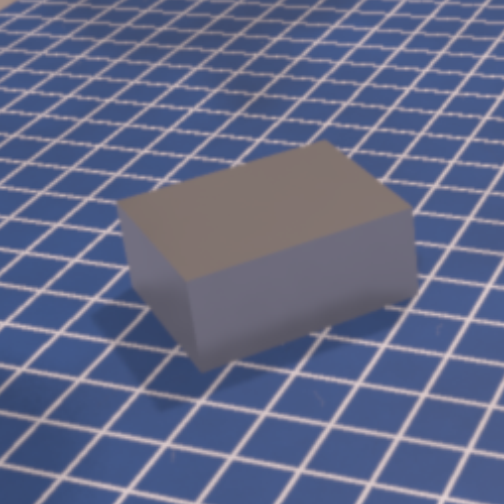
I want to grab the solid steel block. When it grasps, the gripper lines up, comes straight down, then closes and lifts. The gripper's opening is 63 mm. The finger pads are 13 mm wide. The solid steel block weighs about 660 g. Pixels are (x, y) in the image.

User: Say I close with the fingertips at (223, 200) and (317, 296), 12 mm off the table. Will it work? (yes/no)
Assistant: yes
